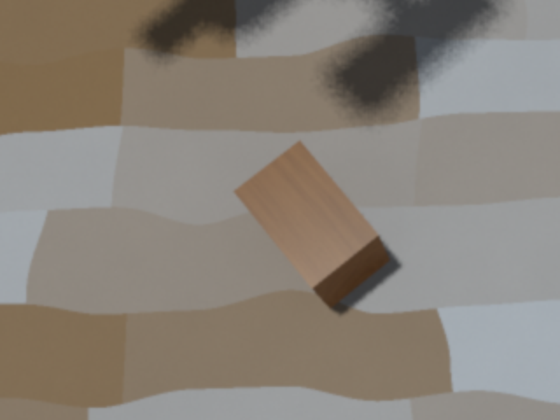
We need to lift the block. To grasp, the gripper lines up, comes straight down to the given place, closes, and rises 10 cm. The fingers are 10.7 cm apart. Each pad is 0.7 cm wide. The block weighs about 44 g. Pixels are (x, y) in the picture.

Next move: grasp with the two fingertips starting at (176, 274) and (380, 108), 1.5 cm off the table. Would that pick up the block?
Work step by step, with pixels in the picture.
Way in: clear.
The fingers overlap it by 3.2 cm from their tips.
Width at the pads: 3.1 cm
Once gripped, the pads press on it head-on.
Weight: about 44 g
Center of mass: (315, 227), 2.4 cm horizontally from the middle of where it's gripped
The pads can hold that.
Answer: Yes
